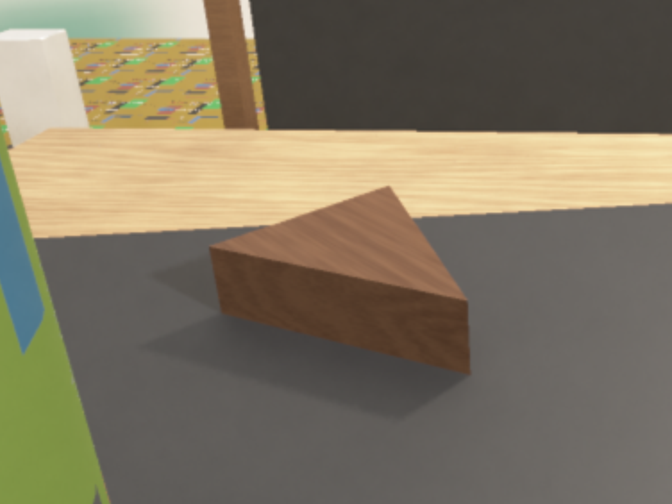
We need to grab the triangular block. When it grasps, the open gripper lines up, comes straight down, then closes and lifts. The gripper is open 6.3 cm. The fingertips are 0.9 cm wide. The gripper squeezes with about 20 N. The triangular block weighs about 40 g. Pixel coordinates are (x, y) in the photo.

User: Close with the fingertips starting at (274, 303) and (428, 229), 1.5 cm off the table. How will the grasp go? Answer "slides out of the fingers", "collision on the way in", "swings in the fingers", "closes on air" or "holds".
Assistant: holds
